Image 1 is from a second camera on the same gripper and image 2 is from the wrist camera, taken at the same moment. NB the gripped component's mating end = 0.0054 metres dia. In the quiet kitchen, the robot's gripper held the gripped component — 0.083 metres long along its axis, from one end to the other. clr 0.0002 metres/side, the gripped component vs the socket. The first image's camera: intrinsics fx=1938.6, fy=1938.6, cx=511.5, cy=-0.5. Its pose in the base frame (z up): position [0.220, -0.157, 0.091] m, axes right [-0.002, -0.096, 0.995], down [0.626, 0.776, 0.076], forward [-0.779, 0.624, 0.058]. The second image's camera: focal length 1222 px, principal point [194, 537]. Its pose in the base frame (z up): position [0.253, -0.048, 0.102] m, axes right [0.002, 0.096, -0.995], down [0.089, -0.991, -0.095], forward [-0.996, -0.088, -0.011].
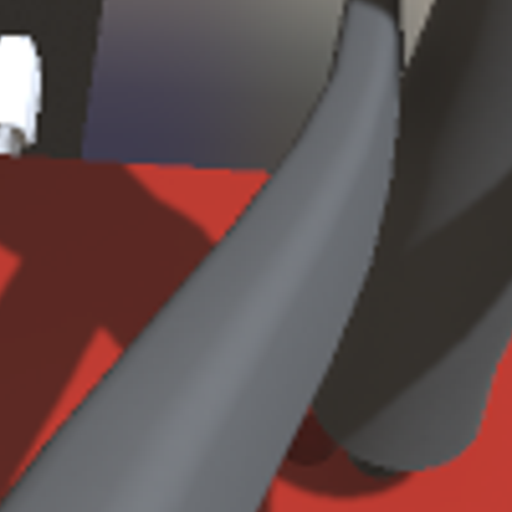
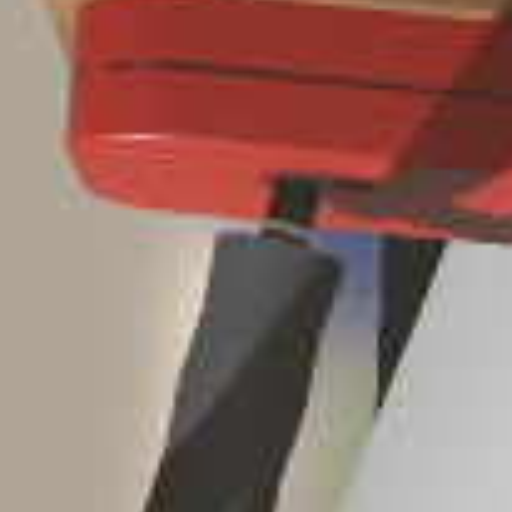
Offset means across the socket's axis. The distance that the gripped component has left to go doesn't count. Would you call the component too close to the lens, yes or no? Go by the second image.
Yes

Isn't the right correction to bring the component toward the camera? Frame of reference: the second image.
No

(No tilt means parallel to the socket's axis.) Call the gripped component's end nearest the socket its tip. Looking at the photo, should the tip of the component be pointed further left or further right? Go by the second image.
It should be pointed further left.
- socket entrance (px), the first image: [306, 439]
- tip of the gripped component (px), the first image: [376, 453]
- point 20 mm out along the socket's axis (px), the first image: [314, 279]
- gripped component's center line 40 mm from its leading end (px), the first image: [493, 122]
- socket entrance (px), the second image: [353, 185]
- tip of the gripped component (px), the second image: [299, 182]
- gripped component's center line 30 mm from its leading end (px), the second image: [229, 441]
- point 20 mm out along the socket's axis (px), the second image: [334, 362]
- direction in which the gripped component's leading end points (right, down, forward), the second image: [0.26, -0.96, -0.10]
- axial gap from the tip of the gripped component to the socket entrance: 1 mm
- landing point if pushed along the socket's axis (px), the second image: [300, 177]
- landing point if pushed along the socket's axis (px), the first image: [376, 458]

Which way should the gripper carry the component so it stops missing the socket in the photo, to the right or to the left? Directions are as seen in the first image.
It should carry it to the left.

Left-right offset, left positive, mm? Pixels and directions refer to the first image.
-6 mm
